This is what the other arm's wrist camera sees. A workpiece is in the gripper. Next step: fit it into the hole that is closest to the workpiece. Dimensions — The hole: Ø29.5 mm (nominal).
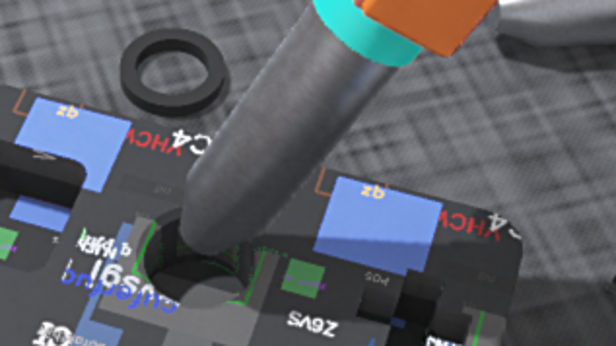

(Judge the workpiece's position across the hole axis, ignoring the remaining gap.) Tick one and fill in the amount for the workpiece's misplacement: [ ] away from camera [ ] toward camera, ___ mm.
Toward camera, 2 mm
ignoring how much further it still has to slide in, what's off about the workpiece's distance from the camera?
it's too close
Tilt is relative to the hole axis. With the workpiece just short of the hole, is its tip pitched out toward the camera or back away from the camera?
Out toward the camera
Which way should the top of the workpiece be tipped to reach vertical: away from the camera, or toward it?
toward
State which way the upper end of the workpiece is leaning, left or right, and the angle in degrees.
Right, 26 degrees
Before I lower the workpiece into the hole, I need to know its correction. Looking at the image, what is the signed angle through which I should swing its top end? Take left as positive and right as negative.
26°
